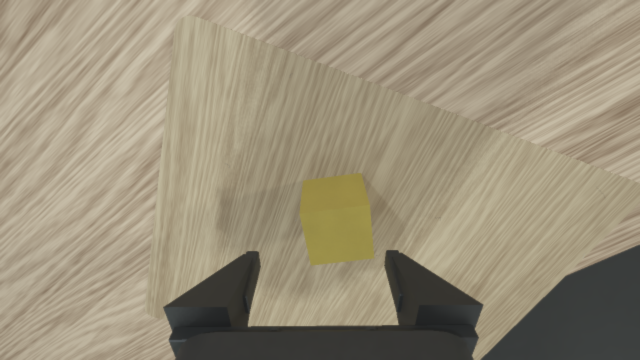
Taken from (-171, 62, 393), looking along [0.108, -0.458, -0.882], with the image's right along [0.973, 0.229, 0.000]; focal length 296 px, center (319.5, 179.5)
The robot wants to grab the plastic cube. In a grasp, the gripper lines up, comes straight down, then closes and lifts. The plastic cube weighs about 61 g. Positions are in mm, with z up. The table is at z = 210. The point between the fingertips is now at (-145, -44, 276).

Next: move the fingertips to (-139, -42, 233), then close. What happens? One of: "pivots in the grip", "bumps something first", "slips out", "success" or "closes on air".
success

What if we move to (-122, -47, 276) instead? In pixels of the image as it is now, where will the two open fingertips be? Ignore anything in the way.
(302, 270) and (423, 269)

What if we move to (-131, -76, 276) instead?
(276, 304) and (389, 303)

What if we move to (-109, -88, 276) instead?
(308, 322) and (416, 322)
